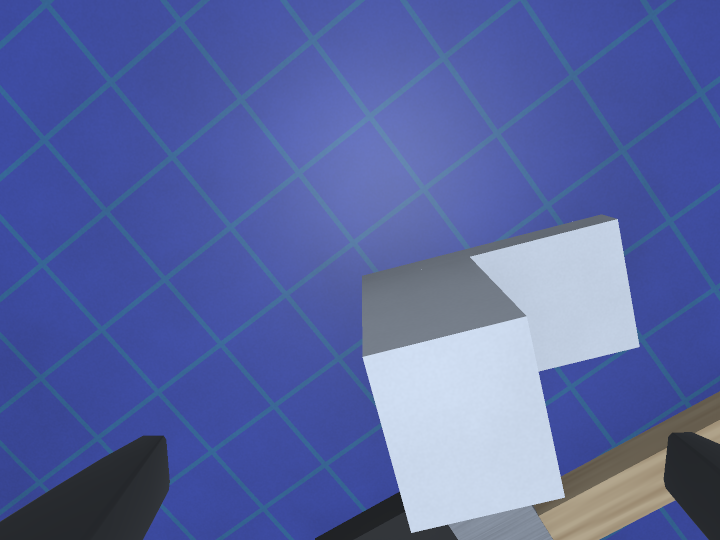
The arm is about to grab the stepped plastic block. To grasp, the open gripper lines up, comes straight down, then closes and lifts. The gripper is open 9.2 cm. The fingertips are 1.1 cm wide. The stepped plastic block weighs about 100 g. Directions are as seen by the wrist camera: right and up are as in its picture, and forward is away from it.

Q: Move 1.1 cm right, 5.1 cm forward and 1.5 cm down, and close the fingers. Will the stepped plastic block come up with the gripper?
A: No

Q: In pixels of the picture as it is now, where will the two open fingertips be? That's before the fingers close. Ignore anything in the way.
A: (268, 454) and (606, 452)

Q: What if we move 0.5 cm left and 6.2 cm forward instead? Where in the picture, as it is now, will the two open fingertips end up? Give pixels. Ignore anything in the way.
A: (221, 391) and (538, 389)
